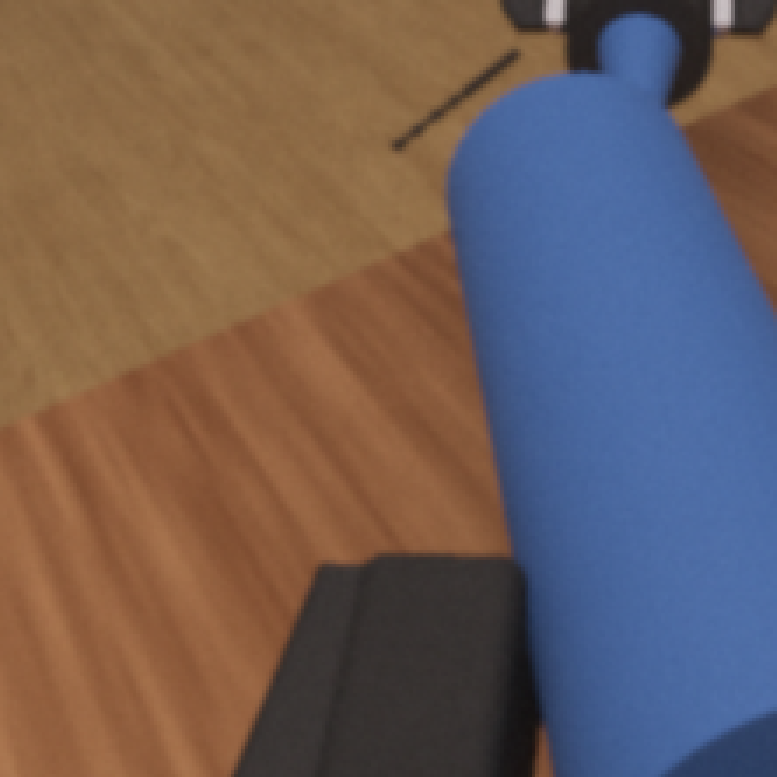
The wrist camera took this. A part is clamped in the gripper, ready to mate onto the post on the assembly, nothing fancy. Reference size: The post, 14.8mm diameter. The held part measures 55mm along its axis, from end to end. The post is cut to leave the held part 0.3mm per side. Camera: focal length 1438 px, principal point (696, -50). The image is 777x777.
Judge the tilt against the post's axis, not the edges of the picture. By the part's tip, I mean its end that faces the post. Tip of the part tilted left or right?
Left
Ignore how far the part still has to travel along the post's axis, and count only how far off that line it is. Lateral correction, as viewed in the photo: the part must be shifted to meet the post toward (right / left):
Right
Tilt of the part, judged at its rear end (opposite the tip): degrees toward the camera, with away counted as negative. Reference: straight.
6.0°
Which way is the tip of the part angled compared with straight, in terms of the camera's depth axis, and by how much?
Away from the camera, 6.0°
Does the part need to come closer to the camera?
No.
